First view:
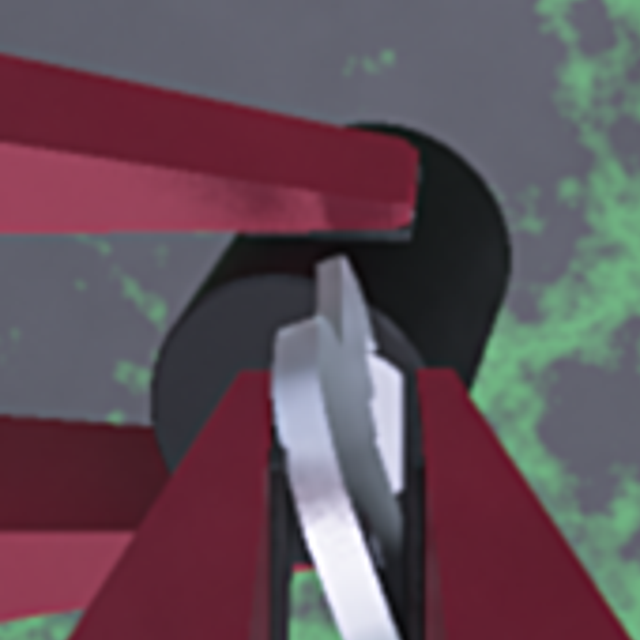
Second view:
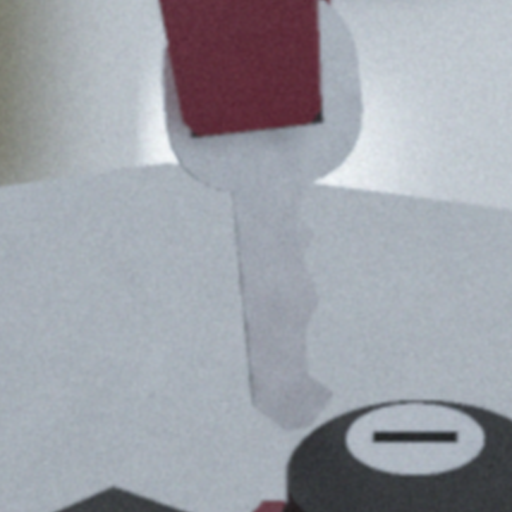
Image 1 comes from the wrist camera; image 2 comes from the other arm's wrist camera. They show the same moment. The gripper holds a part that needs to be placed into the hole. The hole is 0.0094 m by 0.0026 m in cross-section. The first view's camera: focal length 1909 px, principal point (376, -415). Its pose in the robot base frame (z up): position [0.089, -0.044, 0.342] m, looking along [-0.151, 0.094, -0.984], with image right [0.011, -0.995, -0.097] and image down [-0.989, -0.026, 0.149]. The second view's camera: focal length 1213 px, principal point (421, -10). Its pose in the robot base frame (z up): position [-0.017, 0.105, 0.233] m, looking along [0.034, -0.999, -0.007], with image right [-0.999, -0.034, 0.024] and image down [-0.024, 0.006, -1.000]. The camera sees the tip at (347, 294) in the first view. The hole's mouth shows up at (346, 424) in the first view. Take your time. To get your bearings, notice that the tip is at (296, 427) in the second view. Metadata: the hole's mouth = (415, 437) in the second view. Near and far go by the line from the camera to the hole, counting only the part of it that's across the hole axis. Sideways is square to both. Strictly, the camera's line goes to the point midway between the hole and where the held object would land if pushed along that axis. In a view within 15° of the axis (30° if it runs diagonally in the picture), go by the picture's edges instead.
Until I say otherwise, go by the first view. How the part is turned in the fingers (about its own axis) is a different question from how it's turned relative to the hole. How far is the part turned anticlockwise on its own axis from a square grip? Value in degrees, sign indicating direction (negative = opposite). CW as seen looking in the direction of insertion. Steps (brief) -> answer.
Across its tip, its midline runs from (335, 298) to (359, 290)
Square in the fingers, that would run from (335, 294) to (360, 294)
So it's rolled about 19° anticlockwise
So: 19

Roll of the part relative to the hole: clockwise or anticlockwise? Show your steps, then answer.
Across its tip, its midline runs from (335, 298) to (359, 290)
Matched to the hole, that would run from (335, 294) to (360, 294)
So it's rolled about 19° anticlockwise
So: anticlockwise

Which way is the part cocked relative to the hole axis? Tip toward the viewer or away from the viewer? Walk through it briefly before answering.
Tip at (347, 294)
30 mm back along its center line: (348, 449)
If it were straight, that would be at (245, 489)
The difference has a component of 75.9 px toward the viewer
At about 11.91 px/mm, that's 75.9 / 11.91 = 6.4 mm
Its rear end leans asin(6.4 / 30) = 12° that way, so its tip points away from the viewer
So: away

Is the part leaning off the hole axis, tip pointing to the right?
no

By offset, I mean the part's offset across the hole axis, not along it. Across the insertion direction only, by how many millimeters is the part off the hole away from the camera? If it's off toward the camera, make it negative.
-12.0 mm

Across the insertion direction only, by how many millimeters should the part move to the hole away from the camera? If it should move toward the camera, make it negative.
+12.0 mm
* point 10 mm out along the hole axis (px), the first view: (316, 488)
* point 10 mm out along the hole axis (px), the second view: (415, 351)
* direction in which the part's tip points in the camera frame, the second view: [0.11, 0.99, -0.11]
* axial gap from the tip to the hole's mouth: 0.9 mm
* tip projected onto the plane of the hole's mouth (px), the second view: (296, 434)
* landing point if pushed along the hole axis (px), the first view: (350, 289)

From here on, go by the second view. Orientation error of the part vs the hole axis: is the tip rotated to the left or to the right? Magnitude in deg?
right, 6°
